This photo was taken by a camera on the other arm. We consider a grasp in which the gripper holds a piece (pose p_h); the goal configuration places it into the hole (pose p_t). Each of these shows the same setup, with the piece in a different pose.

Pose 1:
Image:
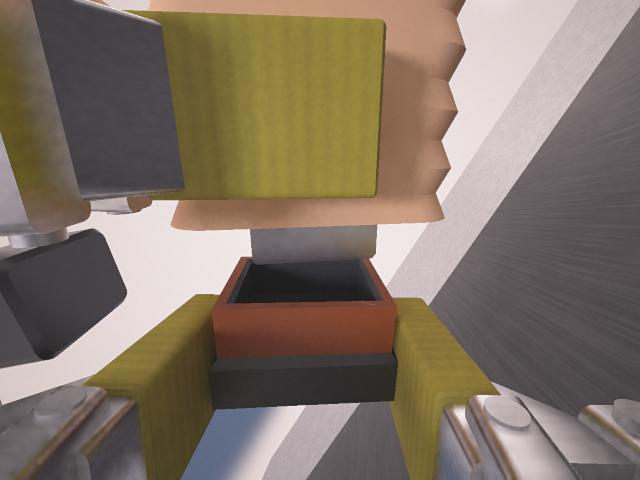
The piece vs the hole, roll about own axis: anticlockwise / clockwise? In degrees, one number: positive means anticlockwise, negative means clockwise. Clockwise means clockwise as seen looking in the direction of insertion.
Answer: 4
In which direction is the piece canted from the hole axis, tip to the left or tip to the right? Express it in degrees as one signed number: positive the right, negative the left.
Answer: 1
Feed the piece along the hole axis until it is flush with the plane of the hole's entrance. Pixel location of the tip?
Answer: (311, 264)
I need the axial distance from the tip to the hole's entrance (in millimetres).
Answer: 5

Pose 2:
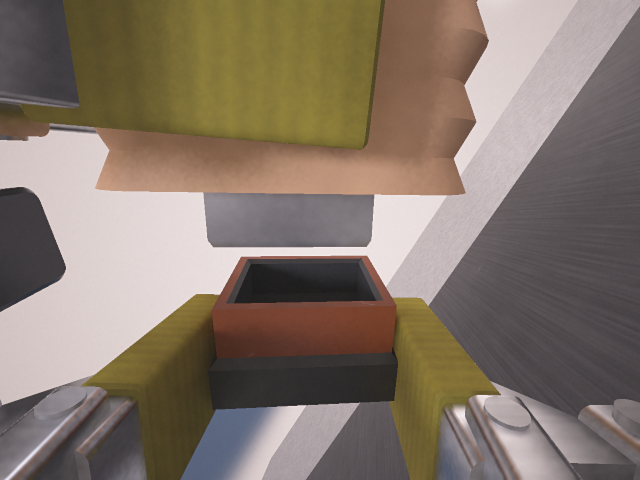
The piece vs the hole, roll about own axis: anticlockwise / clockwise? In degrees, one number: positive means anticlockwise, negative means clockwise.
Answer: 0
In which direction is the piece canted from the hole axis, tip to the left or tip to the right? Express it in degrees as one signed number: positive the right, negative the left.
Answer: 0
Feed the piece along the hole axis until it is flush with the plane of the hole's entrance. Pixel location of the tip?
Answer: (293, 288)
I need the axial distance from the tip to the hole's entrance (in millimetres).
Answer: 12

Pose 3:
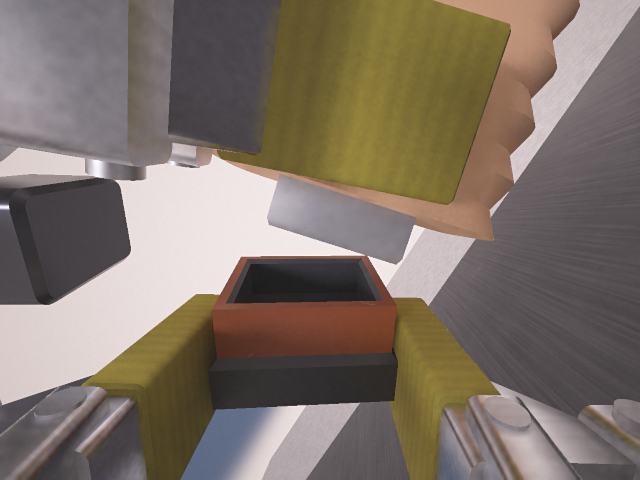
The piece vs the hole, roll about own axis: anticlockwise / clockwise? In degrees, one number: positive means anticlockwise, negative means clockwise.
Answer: -6
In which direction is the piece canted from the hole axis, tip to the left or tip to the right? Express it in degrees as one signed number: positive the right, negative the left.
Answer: -17
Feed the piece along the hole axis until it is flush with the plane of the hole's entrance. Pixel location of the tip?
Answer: (330, 276)
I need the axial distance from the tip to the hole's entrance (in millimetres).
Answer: 9

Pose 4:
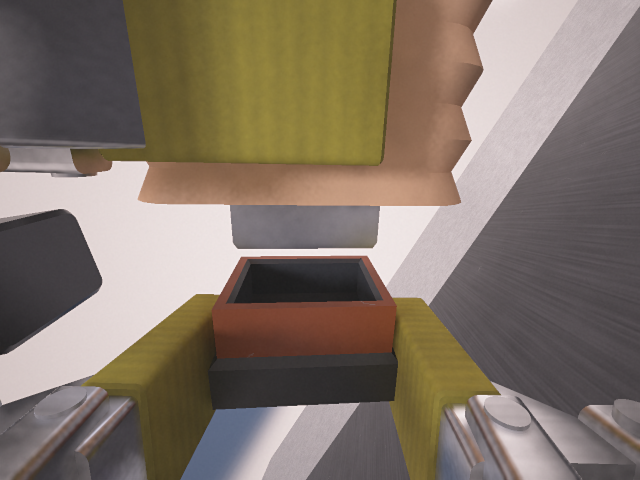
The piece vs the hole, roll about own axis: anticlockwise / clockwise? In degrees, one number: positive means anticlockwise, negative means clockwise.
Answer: 0
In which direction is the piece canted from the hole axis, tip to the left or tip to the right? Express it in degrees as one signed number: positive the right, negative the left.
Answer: 0
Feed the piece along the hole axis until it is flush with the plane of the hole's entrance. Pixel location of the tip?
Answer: (305, 276)
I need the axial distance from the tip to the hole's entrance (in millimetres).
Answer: 10
